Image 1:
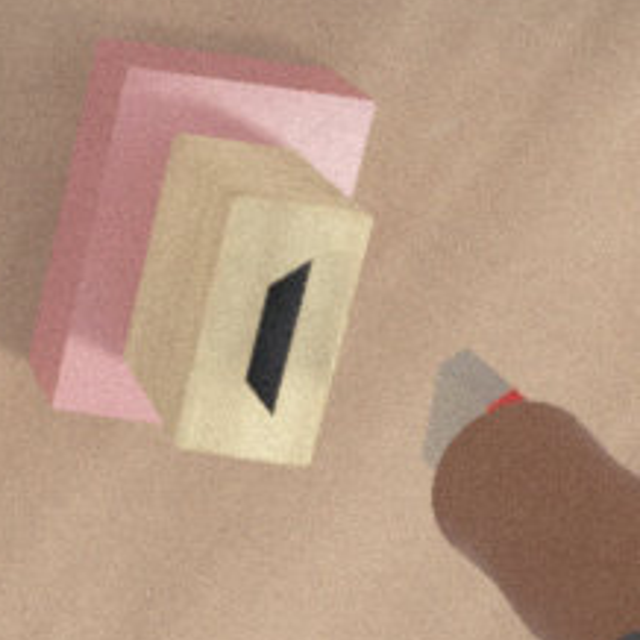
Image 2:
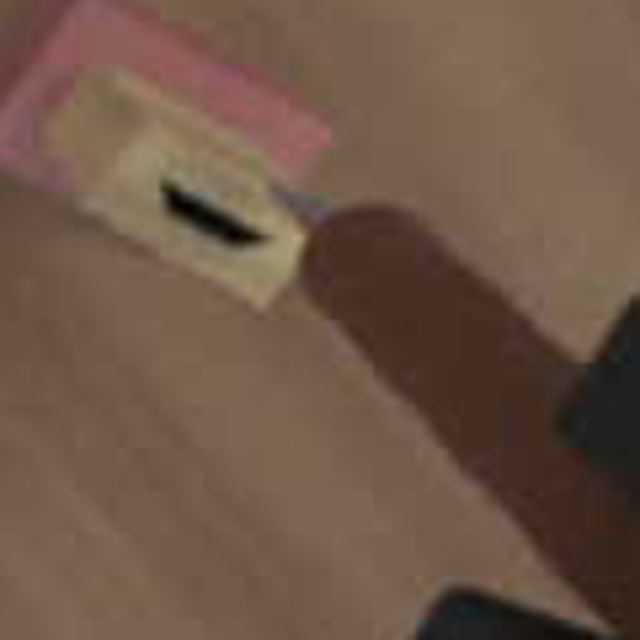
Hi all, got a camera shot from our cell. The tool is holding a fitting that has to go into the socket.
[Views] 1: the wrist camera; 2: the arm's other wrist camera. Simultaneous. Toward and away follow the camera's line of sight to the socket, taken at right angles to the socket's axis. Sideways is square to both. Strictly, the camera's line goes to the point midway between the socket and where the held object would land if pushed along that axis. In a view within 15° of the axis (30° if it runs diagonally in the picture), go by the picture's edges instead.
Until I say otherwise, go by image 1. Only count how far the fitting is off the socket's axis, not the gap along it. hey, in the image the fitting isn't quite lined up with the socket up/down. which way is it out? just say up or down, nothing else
down
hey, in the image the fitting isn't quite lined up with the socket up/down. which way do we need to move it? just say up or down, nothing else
up
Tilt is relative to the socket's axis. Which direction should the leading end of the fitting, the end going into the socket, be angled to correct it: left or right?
right
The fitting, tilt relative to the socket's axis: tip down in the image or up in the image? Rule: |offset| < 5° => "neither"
neither
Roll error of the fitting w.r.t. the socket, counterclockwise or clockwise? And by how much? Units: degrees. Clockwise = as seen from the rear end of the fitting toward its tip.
5° counterclockwise
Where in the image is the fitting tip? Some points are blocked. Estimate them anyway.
(440, 411)
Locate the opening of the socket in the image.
(274, 336)
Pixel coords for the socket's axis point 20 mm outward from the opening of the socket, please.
(417, 507)
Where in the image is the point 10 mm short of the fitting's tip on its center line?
(539, 507)
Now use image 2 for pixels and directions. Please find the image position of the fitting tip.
(310, 206)
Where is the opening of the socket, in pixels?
(209, 220)
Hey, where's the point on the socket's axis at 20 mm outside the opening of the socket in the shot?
(332, 395)
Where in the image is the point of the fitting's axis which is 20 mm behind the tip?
(487, 382)
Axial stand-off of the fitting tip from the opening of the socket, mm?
8 mm
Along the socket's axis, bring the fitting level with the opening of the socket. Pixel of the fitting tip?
(263, 151)
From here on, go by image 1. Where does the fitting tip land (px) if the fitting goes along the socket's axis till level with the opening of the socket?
(384, 352)
